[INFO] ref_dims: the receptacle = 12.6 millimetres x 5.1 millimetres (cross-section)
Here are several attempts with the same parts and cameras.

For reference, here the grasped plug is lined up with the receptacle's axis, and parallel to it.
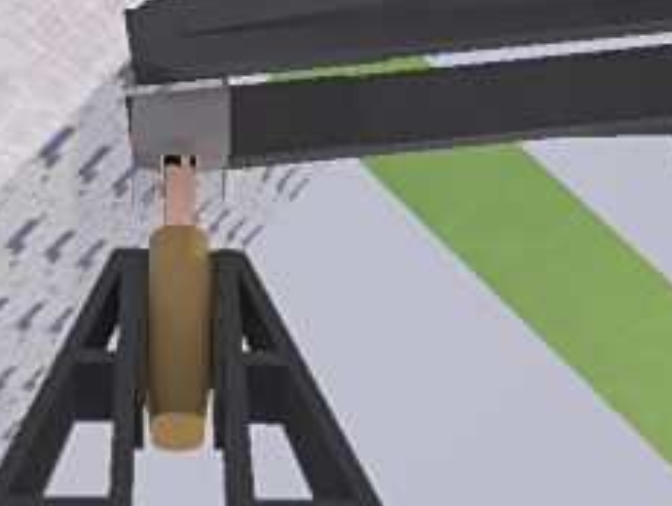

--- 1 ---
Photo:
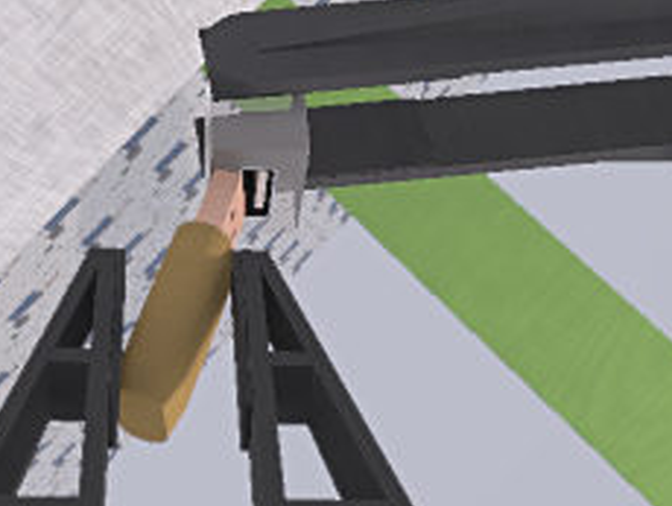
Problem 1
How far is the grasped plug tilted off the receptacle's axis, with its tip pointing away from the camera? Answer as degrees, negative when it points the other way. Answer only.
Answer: 1.8
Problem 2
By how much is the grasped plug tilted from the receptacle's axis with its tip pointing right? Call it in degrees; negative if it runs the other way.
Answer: 19.1
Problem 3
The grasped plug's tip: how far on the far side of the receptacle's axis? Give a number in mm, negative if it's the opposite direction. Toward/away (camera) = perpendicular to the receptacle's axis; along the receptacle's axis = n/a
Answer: -1
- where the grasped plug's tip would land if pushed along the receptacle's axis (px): (230,189)
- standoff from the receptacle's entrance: 1 mm

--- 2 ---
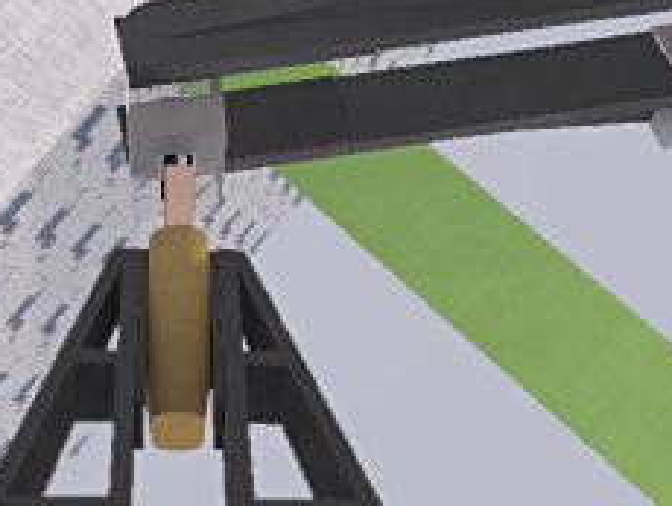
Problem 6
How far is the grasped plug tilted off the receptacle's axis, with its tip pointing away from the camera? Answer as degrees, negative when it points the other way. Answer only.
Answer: -2.7
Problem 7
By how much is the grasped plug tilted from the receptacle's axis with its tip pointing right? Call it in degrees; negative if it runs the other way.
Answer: 3.8
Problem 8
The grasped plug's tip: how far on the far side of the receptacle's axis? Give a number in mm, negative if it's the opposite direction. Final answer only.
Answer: -2
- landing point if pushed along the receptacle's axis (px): (177,169)
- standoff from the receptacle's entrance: 3 mm

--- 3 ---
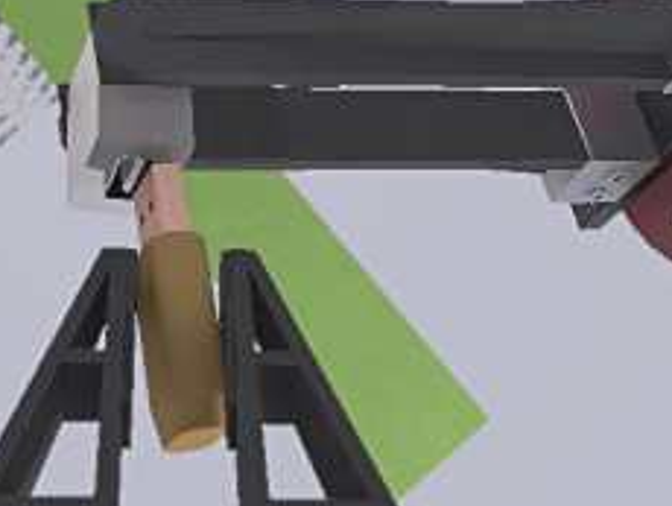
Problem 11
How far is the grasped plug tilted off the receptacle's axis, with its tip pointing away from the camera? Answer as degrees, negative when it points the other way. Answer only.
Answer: -7.0
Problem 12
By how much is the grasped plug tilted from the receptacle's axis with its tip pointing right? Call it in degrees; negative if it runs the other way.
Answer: -6.4
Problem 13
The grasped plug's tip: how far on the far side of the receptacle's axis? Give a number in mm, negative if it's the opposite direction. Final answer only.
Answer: -1
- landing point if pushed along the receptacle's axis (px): (155,174)
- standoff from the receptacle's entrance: 1 mm

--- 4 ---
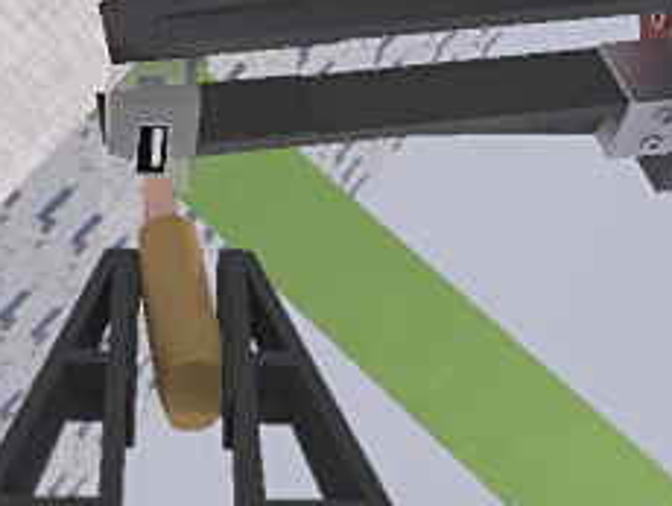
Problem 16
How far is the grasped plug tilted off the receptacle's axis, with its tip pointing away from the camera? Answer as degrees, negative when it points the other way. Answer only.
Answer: 11.3
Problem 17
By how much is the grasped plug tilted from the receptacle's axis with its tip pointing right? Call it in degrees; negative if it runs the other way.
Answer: -5.3
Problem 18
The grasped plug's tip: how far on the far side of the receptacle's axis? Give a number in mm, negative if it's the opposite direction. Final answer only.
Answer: -4
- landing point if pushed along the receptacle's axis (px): (153,133)
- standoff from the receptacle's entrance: 16 mm

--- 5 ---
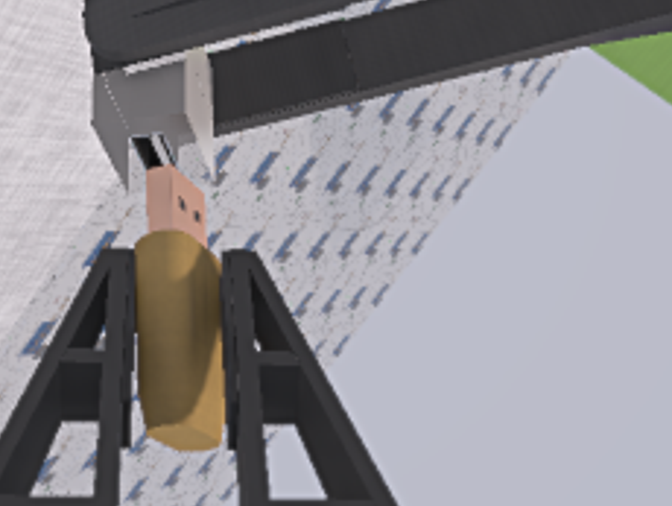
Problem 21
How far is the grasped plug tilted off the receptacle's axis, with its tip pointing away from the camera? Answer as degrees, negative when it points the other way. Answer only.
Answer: -2.1
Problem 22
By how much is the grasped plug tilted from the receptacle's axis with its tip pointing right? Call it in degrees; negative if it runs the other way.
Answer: -1.2
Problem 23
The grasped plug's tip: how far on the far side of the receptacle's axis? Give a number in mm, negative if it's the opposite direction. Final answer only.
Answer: -2
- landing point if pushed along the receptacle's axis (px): (175,148)
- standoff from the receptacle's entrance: 6 mm

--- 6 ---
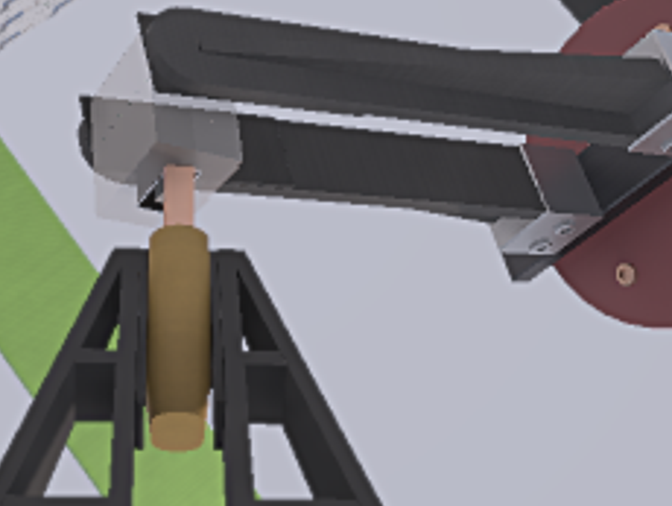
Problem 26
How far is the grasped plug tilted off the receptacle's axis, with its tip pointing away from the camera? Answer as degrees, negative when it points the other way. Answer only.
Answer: -0.1
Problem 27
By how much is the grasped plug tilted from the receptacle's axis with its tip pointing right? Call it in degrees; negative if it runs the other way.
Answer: 4.9
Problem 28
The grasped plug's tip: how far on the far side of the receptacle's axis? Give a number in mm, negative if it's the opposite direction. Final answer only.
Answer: -1
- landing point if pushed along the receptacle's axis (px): (178,183)
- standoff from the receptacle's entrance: 0 mm

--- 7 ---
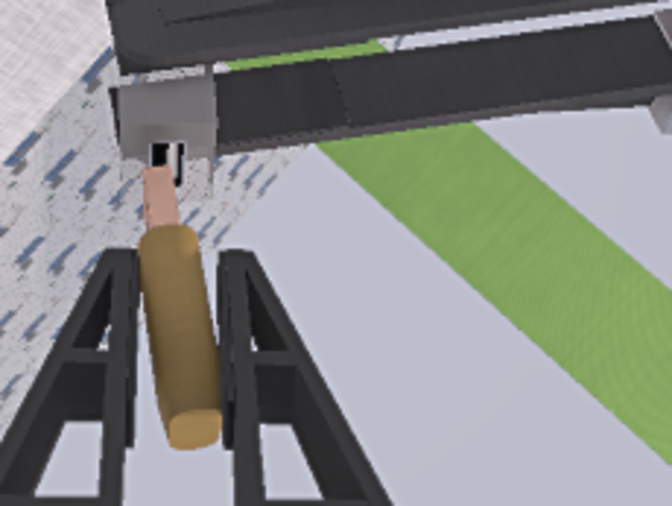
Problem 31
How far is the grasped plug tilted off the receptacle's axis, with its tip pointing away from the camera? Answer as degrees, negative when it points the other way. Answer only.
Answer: 0.1
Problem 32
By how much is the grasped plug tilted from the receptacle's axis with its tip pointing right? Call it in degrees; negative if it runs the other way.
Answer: -5.7
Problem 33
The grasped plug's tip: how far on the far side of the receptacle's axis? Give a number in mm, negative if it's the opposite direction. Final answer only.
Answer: 0
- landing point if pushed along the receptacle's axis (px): (155,165)
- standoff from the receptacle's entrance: 4 mm
